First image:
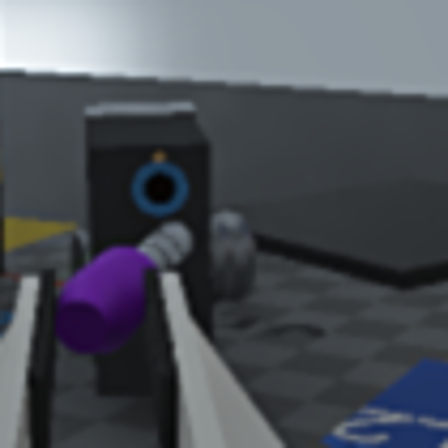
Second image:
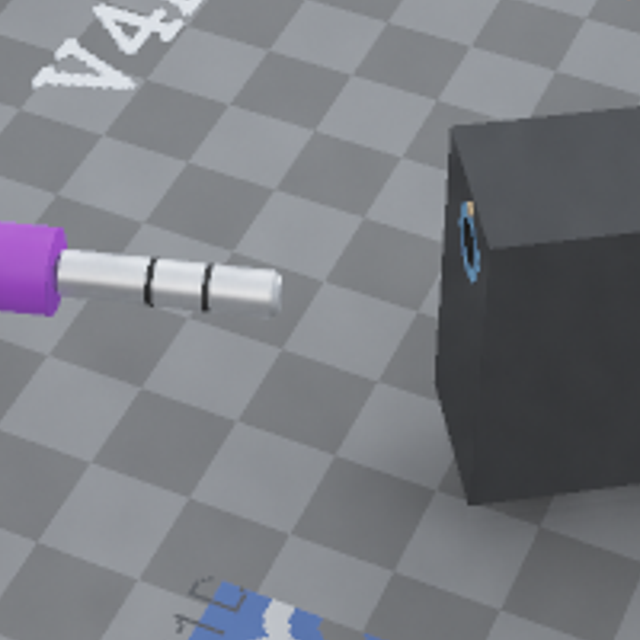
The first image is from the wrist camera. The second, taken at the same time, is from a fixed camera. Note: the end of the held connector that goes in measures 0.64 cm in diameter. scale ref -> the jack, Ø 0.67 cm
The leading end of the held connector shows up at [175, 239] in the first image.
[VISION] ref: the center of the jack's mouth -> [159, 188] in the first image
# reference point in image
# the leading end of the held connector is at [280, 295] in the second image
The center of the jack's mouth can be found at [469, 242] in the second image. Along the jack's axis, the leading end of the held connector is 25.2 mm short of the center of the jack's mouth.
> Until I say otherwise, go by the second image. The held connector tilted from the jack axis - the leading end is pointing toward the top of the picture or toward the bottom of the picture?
Down
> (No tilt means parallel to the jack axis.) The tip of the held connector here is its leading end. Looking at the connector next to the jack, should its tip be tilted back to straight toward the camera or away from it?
Its tip should be tilted back away from the camera.
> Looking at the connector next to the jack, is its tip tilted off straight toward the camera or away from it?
Its tip is tilted off toward the camera.
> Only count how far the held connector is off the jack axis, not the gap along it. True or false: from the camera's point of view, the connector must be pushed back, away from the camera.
False
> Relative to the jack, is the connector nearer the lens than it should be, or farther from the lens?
Farther
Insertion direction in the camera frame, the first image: [0.02, -0.19, 0.98]
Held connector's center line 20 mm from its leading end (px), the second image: [130, 279]
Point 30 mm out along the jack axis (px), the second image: [242, 268]
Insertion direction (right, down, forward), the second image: [0.98, -0.10, 0.15]
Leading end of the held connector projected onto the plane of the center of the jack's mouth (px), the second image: [469, 273]
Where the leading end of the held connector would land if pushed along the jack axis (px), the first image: [166, 211]
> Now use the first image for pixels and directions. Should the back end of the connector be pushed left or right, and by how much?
Right, 18.0°
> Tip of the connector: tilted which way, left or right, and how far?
18.0° to the right
